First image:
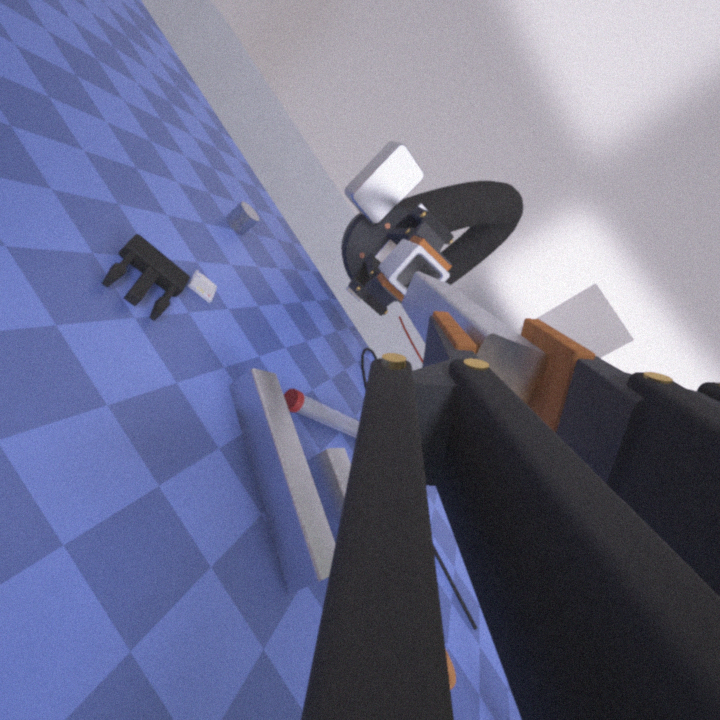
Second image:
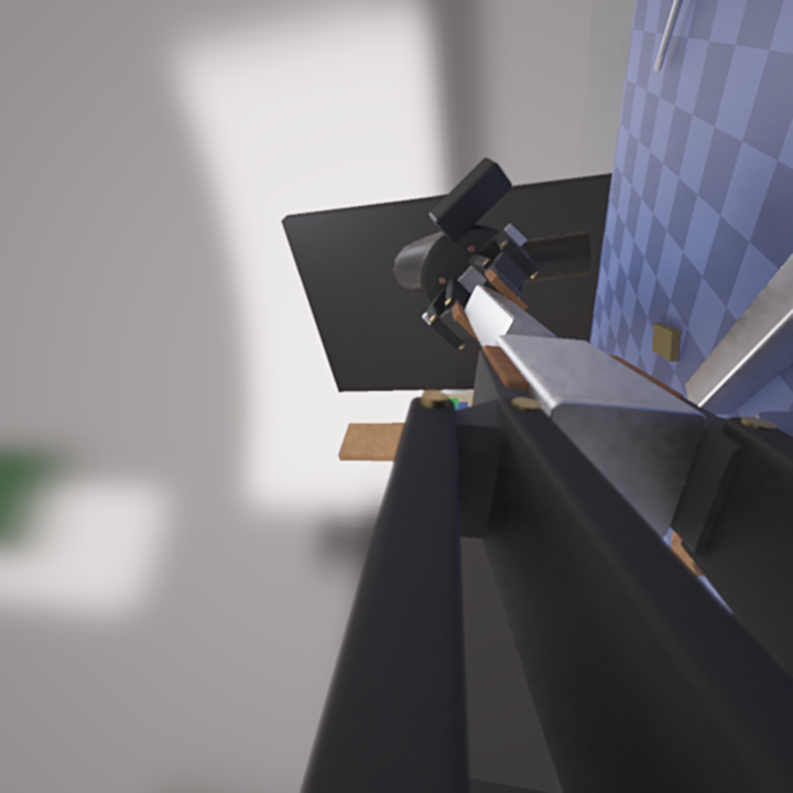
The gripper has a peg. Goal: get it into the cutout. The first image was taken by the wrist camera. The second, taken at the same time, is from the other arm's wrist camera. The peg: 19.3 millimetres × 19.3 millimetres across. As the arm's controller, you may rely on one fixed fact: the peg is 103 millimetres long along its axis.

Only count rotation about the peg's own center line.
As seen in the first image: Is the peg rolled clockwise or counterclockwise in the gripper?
Clockwise

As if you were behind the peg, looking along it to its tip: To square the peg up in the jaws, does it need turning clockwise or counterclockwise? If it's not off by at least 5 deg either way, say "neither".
Counterclockwise

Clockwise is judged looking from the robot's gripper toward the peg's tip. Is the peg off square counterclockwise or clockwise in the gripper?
Clockwise

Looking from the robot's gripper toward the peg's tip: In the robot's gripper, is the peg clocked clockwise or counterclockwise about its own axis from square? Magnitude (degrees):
Clockwise, 18 deg
